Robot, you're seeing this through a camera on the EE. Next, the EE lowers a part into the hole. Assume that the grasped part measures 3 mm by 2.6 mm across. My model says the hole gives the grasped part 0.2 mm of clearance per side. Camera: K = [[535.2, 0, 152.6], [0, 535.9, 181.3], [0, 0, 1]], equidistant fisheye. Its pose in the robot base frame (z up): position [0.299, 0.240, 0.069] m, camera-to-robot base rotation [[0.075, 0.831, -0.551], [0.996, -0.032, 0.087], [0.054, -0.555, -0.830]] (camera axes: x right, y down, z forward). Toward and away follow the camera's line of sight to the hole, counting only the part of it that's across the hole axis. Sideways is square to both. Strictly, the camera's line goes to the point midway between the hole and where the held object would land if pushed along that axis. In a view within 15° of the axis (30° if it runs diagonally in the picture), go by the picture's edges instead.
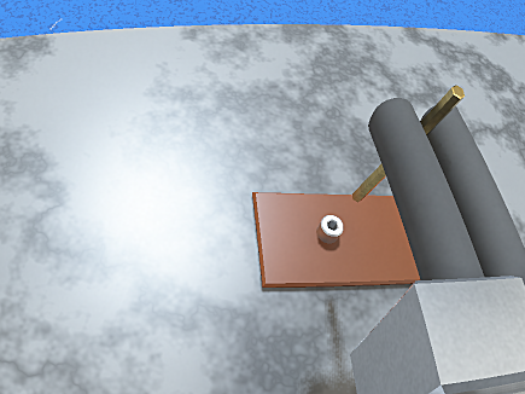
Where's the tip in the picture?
(356, 197)
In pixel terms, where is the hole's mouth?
(332, 225)
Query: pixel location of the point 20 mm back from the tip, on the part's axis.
(392, 161)
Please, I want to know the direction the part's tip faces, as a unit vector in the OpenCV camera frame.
[-0.06, 0.41, 0.91]
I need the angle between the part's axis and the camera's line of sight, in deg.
34
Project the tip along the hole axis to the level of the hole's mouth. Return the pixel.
(330, 236)
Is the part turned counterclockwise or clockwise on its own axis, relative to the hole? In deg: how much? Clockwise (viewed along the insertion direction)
Hard to tell from this view: probably between 11° clockwise and 23° counterclockwise. A closer look or another angle would help.
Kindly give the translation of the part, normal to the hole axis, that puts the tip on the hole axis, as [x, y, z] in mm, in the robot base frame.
[-3.6, 1.8, 0.0]
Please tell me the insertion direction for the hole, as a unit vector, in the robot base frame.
[0.00, 0.00, -1.00]
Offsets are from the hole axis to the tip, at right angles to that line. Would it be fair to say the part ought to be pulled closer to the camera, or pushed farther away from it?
pushed
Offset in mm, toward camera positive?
4 mm
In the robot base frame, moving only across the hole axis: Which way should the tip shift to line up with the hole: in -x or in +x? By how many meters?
0.004 m -x
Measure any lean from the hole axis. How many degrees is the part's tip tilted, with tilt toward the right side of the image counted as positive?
-7°
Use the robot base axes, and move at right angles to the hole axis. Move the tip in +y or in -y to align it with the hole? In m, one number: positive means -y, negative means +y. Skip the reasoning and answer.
-0.002
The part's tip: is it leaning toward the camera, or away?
away
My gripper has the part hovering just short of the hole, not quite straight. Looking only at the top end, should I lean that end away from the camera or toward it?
Away from the camera.
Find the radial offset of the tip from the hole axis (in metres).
0.004
